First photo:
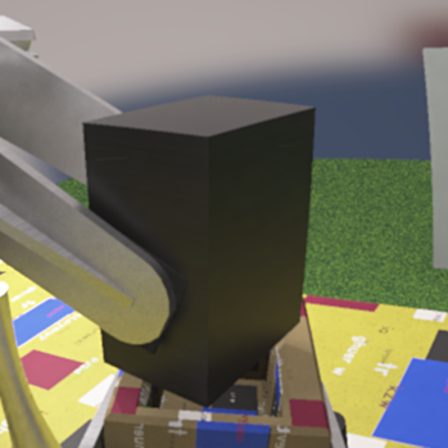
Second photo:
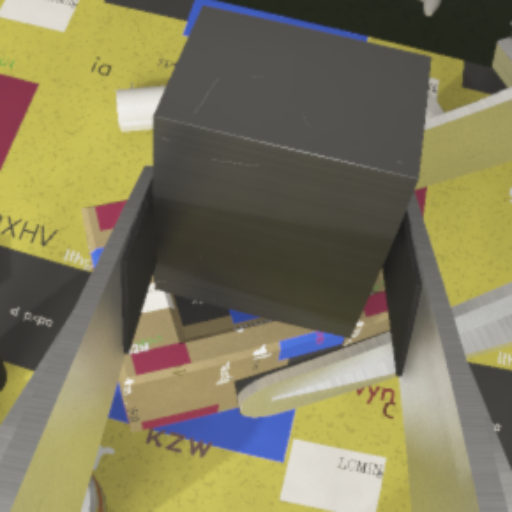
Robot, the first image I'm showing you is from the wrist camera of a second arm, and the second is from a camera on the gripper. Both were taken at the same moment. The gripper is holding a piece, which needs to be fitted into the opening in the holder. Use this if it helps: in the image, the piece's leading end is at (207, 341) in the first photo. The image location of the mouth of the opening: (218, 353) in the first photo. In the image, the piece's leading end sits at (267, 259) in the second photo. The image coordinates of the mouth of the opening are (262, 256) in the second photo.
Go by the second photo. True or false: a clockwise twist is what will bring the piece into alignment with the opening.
False

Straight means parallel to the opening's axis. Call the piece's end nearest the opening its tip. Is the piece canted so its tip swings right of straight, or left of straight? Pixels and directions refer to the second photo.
Left

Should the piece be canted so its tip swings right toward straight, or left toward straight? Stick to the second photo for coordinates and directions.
Right

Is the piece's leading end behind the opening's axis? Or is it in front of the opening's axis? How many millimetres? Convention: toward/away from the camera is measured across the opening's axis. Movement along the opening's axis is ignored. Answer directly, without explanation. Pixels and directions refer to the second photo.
In front, 2.9 mm

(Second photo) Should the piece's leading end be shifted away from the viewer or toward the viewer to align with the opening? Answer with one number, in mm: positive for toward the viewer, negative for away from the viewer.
-2.9

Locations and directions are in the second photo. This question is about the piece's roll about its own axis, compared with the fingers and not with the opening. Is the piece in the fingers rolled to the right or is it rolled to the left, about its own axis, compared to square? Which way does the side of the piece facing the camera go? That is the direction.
Left

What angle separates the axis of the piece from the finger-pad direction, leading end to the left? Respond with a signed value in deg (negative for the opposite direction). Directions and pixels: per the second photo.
+4

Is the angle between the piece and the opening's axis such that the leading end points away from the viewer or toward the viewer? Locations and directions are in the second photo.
Away

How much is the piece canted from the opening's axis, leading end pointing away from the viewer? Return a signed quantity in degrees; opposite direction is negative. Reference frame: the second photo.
+2
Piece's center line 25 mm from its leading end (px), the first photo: (208, 254)
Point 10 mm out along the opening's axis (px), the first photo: (221, 320)
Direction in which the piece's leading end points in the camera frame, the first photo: [0.02, 0.88, 0.48]
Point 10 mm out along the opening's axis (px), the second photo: (265, 232)
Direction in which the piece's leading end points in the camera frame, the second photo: [-0.06, 0.70, 0.71]
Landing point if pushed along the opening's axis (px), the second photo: (266, 267)
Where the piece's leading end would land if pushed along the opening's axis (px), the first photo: (206, 352)

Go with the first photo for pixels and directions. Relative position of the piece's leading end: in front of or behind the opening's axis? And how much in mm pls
Behind, 0.2 mm
